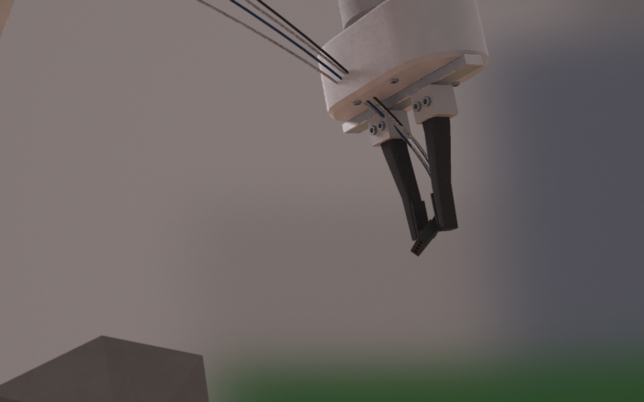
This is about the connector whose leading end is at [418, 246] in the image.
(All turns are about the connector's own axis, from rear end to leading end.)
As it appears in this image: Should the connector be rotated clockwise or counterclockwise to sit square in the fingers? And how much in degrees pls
26 degrees clockwise
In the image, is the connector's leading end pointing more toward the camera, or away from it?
toward
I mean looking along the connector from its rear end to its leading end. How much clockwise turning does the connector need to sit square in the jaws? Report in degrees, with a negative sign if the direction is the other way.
-26
